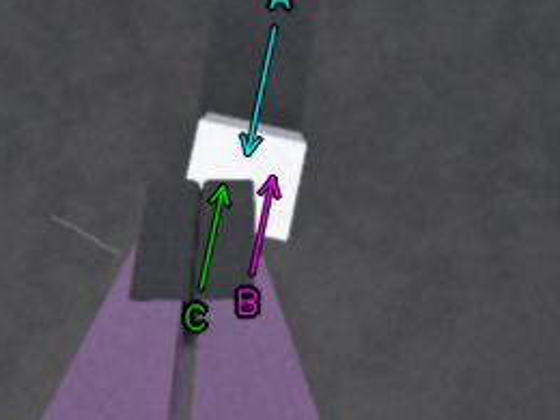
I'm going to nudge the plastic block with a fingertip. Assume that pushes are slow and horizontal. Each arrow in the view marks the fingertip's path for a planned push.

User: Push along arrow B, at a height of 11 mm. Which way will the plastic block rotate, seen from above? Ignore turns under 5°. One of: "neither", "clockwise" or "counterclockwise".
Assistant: counterclockwise
